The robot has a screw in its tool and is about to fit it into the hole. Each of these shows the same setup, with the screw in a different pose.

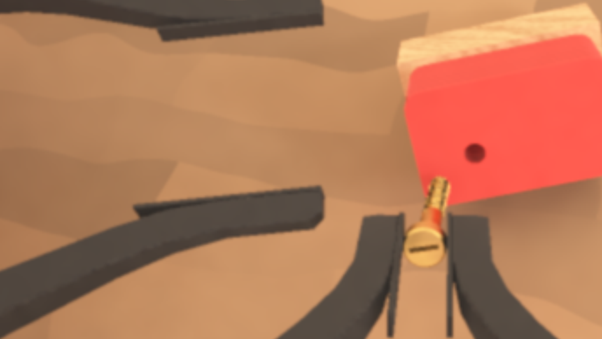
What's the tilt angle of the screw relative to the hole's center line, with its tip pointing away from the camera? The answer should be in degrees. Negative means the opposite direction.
0
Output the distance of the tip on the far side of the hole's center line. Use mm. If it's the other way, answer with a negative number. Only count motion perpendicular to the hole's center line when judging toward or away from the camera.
5.7
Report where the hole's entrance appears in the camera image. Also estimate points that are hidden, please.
[474, 153]
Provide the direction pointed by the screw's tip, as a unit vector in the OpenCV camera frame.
[0.08, -0.40, 0.91]
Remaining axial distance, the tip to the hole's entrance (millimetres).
2.3 mm

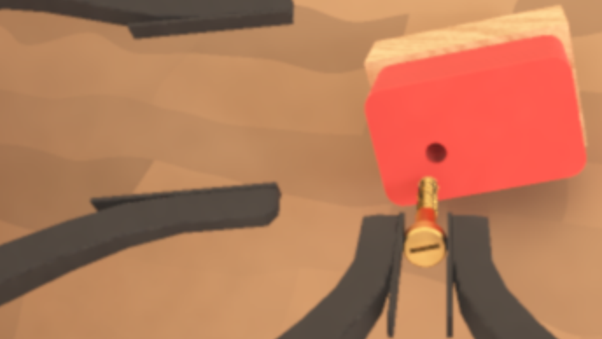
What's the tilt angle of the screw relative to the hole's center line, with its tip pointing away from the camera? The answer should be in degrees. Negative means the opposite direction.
0
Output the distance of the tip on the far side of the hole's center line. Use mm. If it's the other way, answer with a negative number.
6.8
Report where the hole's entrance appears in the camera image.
[436, 153]
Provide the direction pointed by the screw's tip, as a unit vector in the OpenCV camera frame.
[-0.01, -0.40, 0.92]
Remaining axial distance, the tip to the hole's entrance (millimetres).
0.6 mm

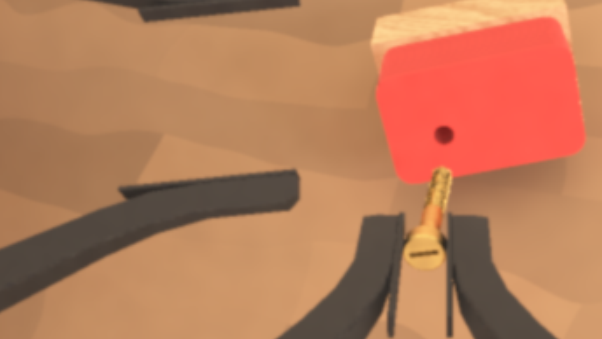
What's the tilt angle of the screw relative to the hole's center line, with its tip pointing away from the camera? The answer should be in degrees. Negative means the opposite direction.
-3
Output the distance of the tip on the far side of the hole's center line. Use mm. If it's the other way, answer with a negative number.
3.3
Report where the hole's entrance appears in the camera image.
[444, 135]
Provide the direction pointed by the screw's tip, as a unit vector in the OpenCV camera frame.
[0.10, -0.50, 0.86]
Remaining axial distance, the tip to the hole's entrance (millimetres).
12.0 mm

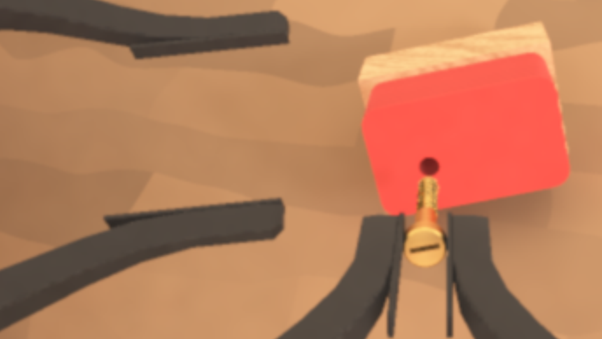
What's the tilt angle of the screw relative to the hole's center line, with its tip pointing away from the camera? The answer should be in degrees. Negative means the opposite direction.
0
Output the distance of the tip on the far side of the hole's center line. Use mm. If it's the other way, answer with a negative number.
0.0
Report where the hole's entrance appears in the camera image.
[429, 166]
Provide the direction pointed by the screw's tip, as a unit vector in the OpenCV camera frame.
[-0.01, -0.40, 0.92]
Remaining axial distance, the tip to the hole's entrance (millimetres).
10.2 mm

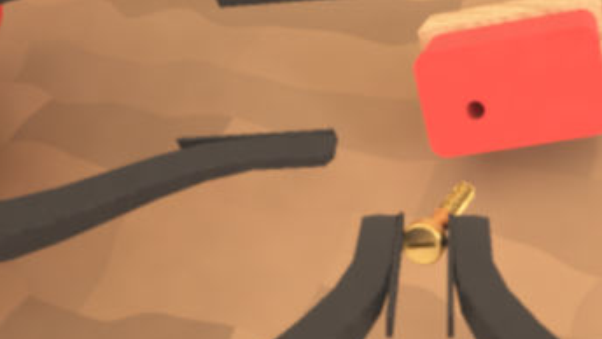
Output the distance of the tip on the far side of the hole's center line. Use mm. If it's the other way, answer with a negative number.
8.3
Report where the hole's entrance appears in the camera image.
[475, 110]
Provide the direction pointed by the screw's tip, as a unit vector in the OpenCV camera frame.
[0.28, -0.34, 0.90]
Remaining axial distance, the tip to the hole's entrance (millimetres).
25.7 mm

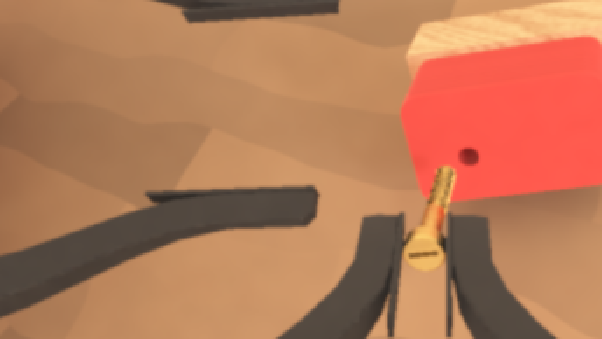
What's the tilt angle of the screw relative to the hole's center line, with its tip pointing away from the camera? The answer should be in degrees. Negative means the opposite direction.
0
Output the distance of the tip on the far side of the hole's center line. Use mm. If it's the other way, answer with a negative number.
1.4
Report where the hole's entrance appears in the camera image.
[468, 156]
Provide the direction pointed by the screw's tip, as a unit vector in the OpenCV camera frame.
[0.13, -0.52, 0.85]
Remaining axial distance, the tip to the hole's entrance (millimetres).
6.5 mm

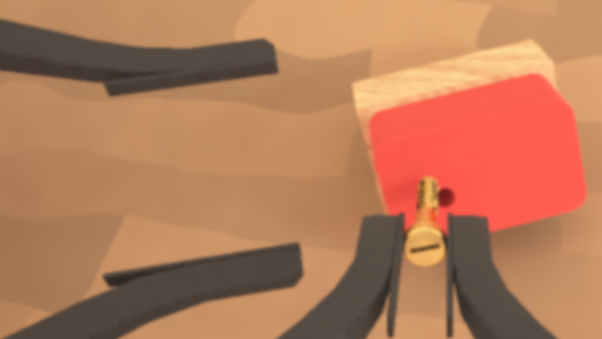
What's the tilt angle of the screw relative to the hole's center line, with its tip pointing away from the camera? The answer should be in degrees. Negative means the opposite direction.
3
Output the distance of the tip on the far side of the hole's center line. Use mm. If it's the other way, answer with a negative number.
-3.9
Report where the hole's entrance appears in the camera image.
[444, 198]
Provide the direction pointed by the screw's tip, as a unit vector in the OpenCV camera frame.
[-0.01, -0.40, 0.92]
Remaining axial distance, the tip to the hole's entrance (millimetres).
0.4 mm
